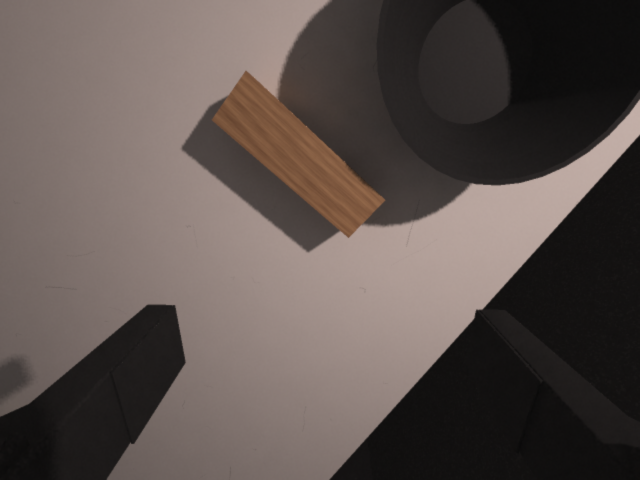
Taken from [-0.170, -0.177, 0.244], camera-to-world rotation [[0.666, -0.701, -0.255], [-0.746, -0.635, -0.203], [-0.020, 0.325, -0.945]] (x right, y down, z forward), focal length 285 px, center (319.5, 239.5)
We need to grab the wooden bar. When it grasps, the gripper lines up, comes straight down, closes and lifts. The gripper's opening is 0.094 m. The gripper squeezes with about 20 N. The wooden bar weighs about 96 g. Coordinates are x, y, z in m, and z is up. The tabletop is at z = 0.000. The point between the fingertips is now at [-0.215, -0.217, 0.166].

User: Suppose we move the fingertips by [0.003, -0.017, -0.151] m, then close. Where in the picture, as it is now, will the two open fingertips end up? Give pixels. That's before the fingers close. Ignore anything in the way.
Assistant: [286, 229] and [399, 230]

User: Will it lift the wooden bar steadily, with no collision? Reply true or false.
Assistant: false

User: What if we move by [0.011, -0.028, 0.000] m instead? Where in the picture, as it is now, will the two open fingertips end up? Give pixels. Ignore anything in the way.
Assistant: [269, 360] and [550, 366]

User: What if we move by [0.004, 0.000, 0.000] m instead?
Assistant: [187, 327] and [479, 332]

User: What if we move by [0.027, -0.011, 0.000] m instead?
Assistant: [257, 300] and [563, 304]
